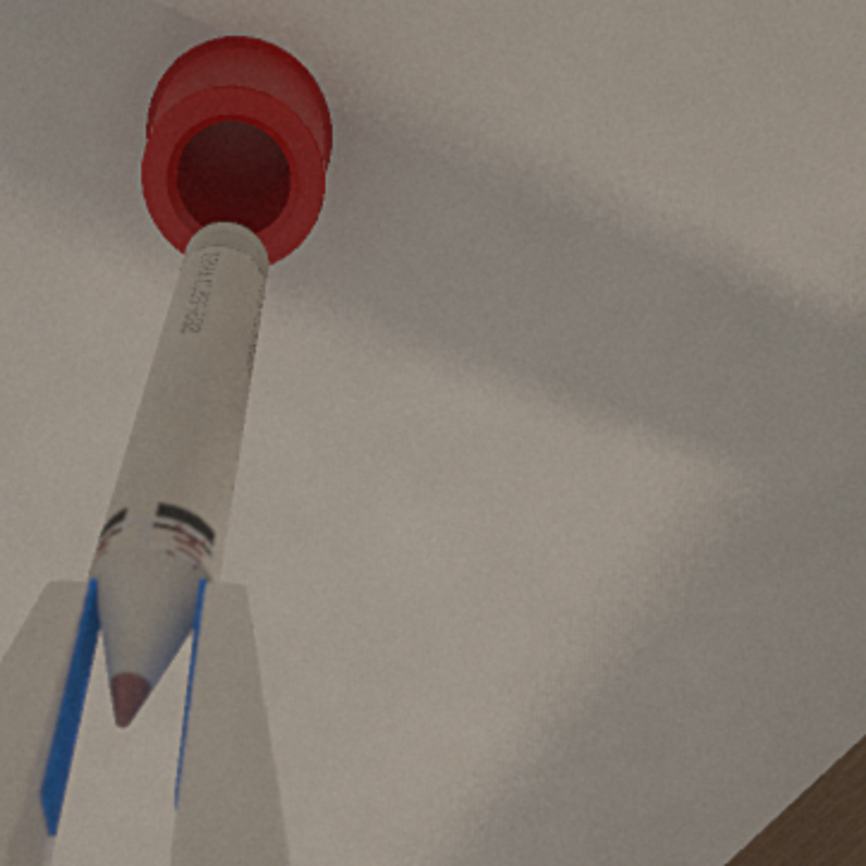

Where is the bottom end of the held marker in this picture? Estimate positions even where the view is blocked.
(227, 261)
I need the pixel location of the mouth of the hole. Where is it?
(233, 184)
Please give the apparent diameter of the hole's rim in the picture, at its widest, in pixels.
118
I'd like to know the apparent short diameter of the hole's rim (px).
113
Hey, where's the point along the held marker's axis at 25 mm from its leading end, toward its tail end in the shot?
(214, 320)
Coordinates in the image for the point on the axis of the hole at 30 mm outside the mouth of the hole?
(225, 242)
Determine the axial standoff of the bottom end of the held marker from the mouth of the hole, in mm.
26.6
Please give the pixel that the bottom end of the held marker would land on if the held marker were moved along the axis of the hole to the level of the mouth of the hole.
(234, 209)
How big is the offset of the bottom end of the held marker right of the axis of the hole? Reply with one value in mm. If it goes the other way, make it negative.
0.9
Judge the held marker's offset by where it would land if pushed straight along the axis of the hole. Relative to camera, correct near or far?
Near
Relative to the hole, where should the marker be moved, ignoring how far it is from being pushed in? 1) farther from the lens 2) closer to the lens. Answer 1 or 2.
2
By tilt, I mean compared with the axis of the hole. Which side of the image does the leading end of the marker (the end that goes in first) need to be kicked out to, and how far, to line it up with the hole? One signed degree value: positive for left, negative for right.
2.3°
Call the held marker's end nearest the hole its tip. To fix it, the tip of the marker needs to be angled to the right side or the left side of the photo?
It needs to be angled to the left side.
